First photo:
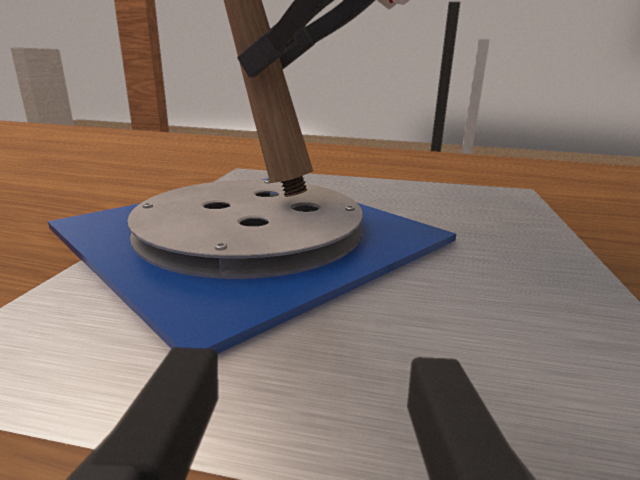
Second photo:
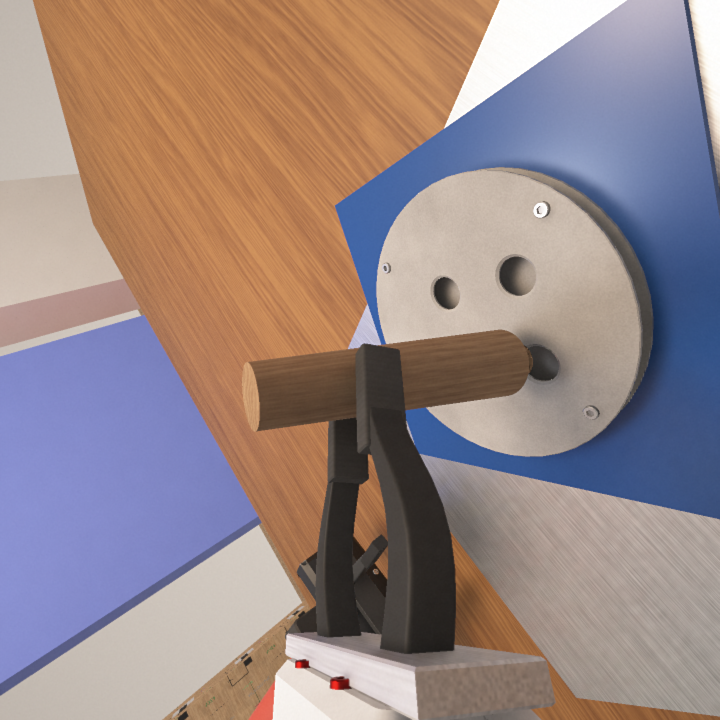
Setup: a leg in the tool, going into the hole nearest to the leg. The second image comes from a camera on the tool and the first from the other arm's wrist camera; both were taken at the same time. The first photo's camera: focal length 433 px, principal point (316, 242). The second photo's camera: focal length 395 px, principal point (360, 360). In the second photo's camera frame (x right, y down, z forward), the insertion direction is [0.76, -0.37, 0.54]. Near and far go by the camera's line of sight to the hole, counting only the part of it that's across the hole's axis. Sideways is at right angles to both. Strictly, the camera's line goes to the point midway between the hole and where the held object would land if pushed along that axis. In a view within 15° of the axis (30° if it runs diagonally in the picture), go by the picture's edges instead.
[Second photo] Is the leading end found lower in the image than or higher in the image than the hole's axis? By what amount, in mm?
Higher, 6.4 mm
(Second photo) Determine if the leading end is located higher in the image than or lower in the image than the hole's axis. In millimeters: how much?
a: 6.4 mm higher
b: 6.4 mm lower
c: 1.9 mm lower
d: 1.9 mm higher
a
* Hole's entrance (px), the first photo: (305, 206)
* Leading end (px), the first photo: (296, 193)
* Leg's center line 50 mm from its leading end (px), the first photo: (274, 113)
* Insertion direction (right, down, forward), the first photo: [-0.02, 0.92, 0.39]
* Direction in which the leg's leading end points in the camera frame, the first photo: [0.25, 0.93, 0.25]
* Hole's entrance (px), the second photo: (538, 364)
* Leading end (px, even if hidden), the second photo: (518, 360)
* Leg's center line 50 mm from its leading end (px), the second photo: (427, 372)
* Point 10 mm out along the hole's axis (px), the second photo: (526, 373)
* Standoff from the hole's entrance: 8.3 mm
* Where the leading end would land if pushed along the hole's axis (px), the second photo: (528, 353)
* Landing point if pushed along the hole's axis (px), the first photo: (296, 206)
